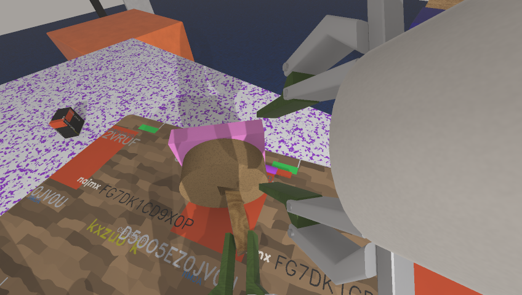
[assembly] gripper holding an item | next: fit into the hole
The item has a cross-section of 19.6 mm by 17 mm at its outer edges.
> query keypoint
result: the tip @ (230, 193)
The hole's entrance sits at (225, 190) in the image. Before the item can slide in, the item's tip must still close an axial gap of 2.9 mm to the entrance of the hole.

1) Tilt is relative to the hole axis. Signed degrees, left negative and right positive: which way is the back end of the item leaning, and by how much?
+9°
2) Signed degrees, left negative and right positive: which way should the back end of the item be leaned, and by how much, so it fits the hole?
-9°
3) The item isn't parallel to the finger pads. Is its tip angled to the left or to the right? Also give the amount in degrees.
Left, 16°
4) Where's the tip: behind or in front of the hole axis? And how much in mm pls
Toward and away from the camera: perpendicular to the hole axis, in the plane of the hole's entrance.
Unclear from this view: somewhere between 1.0 mm behind and 11.0 mm behind. A closer look or another angle would help.
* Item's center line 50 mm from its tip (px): (240, 237)
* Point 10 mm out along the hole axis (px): (225, 198)
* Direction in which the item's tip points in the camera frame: [-0.29, -0.73, 0.62]
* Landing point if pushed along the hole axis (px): (230, 191)
